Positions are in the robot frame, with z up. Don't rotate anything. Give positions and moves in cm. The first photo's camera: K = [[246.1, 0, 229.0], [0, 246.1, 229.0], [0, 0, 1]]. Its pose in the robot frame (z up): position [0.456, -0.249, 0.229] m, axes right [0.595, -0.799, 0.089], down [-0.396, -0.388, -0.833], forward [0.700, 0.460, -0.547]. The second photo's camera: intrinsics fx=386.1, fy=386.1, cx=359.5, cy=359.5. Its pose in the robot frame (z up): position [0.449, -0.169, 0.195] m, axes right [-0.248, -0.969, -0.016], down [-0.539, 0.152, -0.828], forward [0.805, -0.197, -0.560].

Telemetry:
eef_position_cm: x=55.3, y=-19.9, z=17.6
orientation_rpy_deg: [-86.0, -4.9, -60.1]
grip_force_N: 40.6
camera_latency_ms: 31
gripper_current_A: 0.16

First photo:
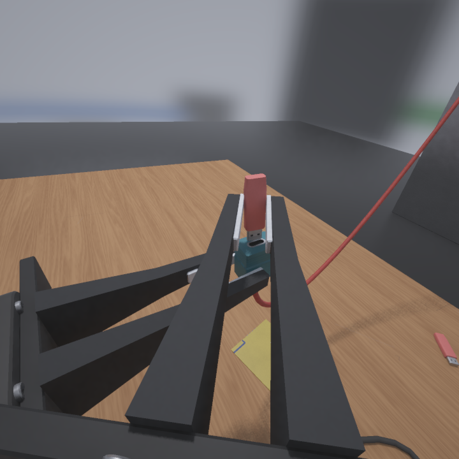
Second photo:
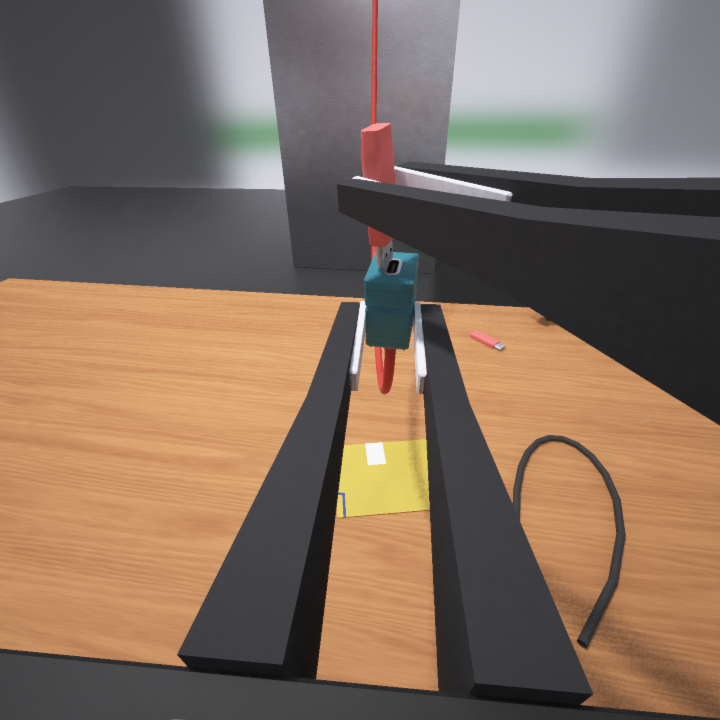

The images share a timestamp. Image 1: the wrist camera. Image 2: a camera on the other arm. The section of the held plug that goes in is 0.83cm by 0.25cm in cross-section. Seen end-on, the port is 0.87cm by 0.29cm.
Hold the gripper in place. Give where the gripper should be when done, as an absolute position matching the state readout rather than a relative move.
x=55.3, y=-19.9, z=17.6
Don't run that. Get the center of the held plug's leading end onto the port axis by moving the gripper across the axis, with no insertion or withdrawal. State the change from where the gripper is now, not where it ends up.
x=-0.1, y=-0.2, z=0.0
